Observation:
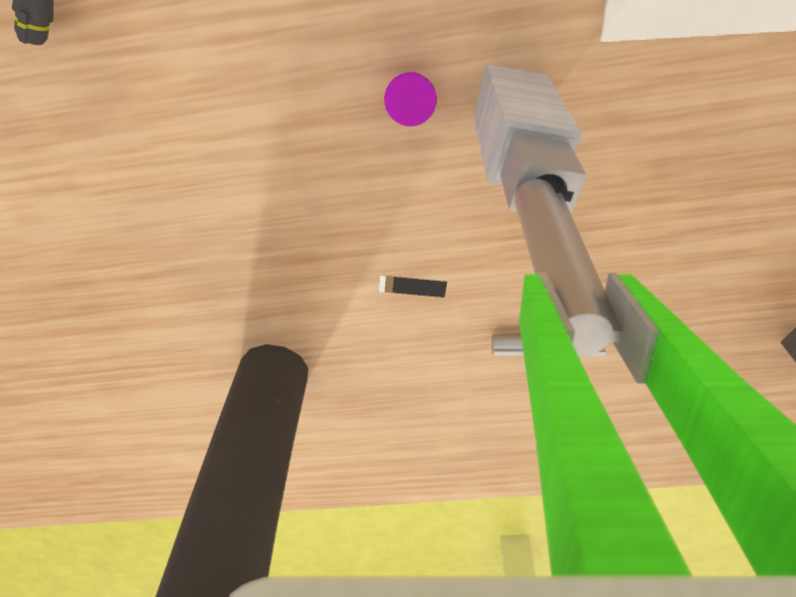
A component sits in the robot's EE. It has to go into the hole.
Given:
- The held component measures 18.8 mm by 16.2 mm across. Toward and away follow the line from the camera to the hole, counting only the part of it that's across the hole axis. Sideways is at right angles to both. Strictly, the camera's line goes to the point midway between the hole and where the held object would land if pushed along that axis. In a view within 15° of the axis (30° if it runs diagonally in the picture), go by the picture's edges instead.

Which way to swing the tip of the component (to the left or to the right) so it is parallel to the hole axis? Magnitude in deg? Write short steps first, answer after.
Tip at [534, 197]
50 mm back along its center line: [558, 266]
If it were straight, that would be at [558, 266]
The difference has a component of 0.6 px to the right
At about 3.1 px/mm, that's 0.6 / 3.1 = 0.2 mm
Its back end leans asin(0.2 / 50) = 0° that way
So: 0°

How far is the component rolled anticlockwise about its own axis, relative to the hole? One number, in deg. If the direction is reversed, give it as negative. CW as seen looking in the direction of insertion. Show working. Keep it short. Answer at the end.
Across its tip, its midline runs from [511, 197] to [557, 197]
Matched to the hole, that would run from [511, 193] to [556, 201]
So it's rolled about 9° anticlockwise
So: 9

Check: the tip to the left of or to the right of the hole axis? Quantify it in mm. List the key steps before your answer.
Tip at [534, 197], hole at [546, 192]
Gap along the axis ≈ 2.9 mm
Pushed straight in, it lands at [533, 194]
Its miss has a component of 13.3 px to the left
Scale that way ≈ 2.54 px/mm
Offset = 13.3 / 2.54 = 5.2 mm
So: 5.2 mm left

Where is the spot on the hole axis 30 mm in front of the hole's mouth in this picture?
[561, 230]

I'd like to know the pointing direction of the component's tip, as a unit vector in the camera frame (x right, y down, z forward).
[0.03, -0.61, 0.79]

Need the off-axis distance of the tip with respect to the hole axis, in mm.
5.5
